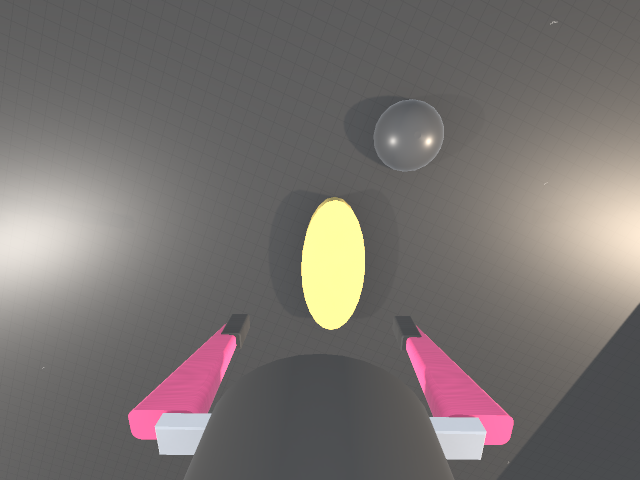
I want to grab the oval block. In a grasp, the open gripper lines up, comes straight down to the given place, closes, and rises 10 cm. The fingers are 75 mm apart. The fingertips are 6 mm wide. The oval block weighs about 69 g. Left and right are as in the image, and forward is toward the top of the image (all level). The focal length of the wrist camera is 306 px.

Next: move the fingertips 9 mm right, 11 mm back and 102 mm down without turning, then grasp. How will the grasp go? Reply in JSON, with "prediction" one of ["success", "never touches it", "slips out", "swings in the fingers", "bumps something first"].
{"prediction": "success"}

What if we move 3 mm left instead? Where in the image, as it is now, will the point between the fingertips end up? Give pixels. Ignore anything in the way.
(315, 321)

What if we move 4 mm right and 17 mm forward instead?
(329, 292)
